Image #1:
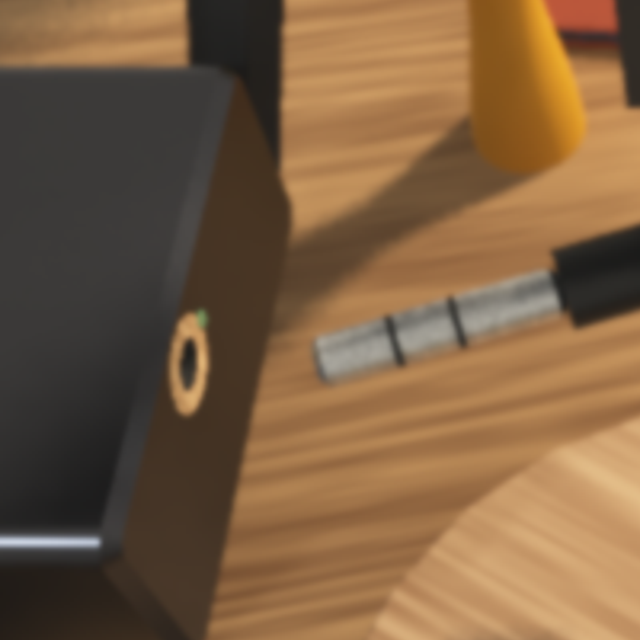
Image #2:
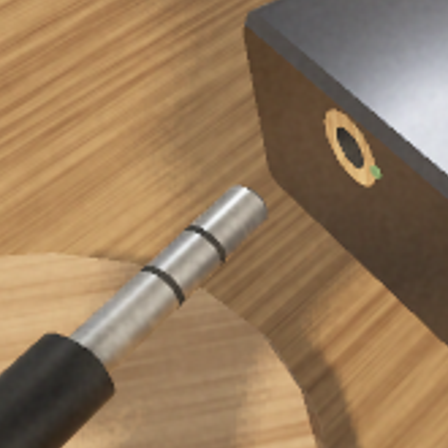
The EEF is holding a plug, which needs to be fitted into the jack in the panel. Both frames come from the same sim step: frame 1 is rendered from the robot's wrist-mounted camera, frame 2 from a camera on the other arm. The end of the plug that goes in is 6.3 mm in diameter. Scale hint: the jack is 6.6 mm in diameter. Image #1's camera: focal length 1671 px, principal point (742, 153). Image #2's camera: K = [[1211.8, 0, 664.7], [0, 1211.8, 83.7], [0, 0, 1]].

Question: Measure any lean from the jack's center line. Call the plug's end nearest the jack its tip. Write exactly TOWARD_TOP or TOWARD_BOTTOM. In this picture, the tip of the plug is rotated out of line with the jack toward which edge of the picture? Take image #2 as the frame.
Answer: TOWARD_TOP
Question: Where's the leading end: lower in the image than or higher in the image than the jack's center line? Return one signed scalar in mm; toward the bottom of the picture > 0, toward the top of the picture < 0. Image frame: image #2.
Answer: 0.0
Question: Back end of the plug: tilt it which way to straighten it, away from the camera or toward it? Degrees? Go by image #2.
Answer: Away from the camera, 14.2°
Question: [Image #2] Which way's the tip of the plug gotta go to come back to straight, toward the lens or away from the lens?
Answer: Toward
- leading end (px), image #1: (316, 364)
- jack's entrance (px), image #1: (188, 364)
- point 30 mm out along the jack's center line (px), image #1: (442, 365)
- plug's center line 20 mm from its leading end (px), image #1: (481, 314)
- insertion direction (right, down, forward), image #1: [-1.00, 0.00, 0.02]
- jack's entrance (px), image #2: (350, 147)
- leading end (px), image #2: (252, 200)
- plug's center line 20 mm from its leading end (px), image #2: (142, 305)
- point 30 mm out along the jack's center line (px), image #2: (145, 258)
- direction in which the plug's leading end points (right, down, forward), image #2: [0.41, -0.56, 0.72]
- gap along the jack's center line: 15.2 mm
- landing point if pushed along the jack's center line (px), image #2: (350, 147)
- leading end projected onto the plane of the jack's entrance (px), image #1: (188, 363)
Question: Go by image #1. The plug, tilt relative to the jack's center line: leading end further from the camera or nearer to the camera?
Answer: nearer
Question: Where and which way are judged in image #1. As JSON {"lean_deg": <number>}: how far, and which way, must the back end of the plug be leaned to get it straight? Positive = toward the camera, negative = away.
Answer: {"lean_deg": 9.0}
